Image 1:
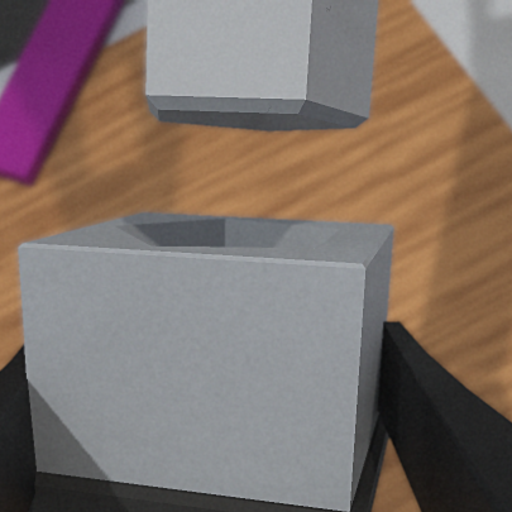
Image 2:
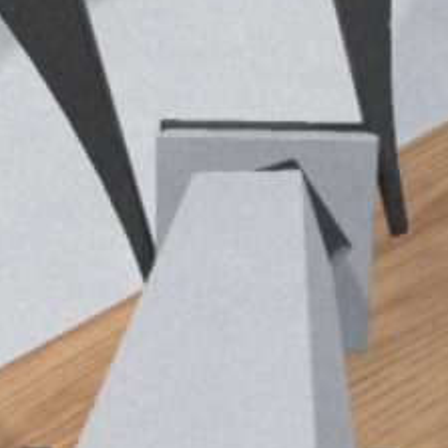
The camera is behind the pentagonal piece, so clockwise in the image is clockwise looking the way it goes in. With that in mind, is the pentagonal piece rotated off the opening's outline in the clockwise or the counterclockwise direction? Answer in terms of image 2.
It's rotated off in the clockwise direction.

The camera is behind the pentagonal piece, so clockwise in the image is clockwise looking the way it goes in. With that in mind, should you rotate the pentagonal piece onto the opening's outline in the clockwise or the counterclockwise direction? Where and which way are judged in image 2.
Rotate it in the counterclockwise direction.

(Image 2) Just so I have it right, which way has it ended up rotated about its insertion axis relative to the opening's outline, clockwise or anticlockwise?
Clockwise

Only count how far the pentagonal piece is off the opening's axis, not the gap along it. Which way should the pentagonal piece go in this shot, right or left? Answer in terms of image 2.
It should go right.

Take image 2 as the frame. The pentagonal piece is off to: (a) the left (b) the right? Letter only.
a

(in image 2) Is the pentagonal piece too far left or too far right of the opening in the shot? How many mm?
Left, 2.3 mm

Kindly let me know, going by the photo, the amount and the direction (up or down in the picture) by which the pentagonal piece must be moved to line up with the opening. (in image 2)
Down, 1.7 mm

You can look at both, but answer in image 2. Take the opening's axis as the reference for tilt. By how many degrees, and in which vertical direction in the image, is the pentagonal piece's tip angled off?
5° up

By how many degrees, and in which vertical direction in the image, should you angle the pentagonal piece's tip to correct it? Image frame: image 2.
5° down
